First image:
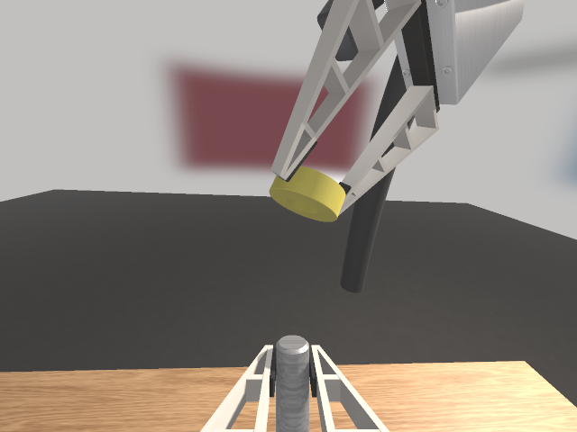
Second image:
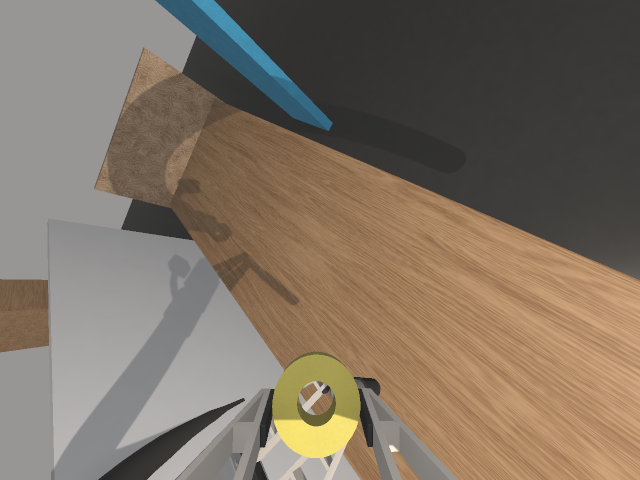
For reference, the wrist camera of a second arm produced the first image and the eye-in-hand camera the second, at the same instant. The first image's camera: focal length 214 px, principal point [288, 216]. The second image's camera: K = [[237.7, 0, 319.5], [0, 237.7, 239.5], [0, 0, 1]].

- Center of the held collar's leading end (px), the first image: [301, 206]
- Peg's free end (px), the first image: [292, 341]
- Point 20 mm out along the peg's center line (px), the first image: [292, 300]
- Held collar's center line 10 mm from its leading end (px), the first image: [308, 190]
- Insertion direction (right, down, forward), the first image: [0.00, 1.00, -0.06]
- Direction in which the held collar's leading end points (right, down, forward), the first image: [-0.39, 0.90, -0.21]
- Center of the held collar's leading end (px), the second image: [316, 394]
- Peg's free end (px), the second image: [339, 390]
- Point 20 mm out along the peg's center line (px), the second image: [330, 391]
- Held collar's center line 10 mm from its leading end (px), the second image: [316, 400]
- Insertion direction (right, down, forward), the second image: [0.35, 0.48, 0.80]
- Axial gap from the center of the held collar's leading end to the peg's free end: 67.0 mm
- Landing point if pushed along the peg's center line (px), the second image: [350, 391]
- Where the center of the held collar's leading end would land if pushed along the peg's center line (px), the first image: [302, 335]
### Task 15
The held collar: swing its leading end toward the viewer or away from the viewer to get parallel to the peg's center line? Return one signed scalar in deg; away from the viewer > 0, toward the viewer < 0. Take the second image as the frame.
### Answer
-21
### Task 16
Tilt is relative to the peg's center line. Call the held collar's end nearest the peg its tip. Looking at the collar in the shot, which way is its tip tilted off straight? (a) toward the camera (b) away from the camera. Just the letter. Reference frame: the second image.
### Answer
b
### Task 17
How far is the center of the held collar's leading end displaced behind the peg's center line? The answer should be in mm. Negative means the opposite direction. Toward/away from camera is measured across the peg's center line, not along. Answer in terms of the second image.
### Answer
-8.0
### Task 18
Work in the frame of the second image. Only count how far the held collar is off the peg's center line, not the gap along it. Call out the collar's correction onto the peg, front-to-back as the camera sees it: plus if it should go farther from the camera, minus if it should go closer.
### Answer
+8.0 mm
